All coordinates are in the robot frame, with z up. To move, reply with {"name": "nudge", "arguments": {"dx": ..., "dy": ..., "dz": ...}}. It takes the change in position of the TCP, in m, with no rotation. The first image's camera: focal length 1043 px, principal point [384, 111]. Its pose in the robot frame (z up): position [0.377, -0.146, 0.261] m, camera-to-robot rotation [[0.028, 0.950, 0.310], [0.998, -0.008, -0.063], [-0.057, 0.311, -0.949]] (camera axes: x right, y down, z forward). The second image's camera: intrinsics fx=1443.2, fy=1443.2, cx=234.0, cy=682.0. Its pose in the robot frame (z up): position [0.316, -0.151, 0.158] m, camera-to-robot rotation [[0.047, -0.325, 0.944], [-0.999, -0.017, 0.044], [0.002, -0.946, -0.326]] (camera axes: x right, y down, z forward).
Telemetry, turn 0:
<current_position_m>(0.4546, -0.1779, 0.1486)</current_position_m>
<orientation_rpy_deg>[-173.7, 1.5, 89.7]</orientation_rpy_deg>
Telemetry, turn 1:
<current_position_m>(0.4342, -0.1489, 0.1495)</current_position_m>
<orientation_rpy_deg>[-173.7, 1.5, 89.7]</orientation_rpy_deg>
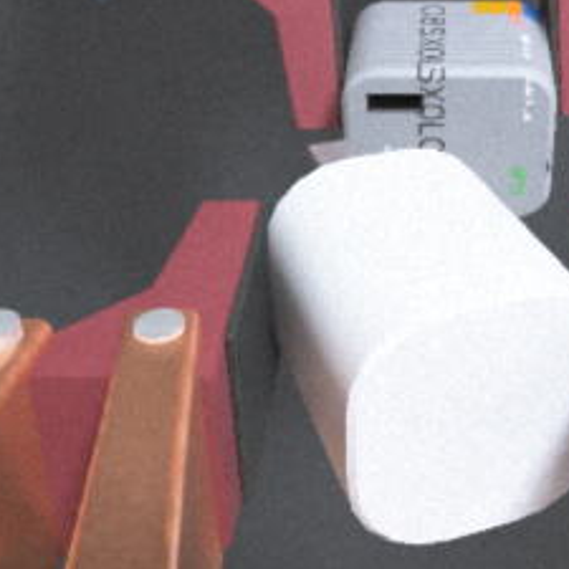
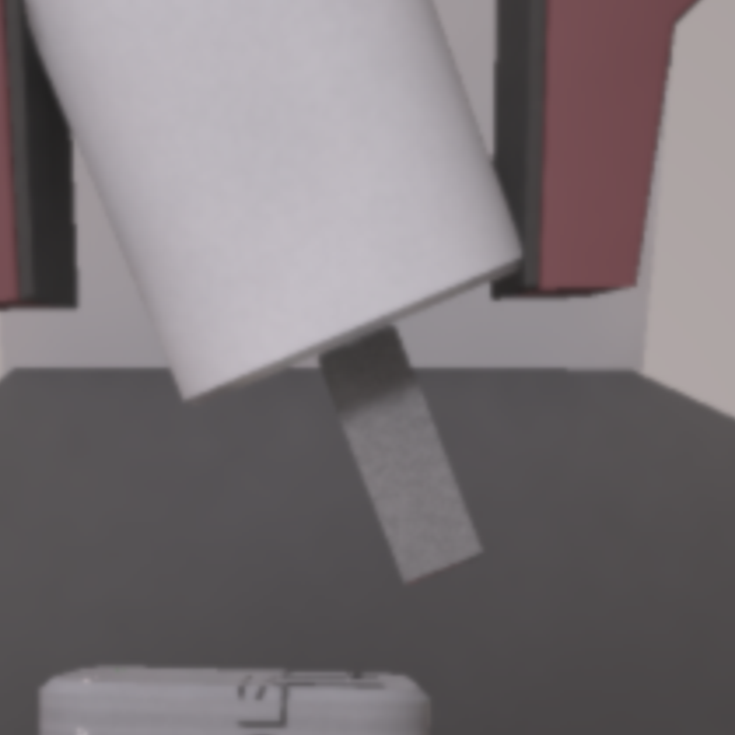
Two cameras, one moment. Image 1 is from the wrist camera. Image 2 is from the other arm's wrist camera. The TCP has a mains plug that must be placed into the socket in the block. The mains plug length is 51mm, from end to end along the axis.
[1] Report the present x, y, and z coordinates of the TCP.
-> (0.4342, -0.1489, 0.1495)
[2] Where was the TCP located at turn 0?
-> (0.4546, -0.1779, 0.1486)
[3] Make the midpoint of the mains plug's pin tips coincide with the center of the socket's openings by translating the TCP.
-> {"name": "nudge", "arguments": {"dx": -0.0035, "dy": 0.0087, "dz": -0.0094}}
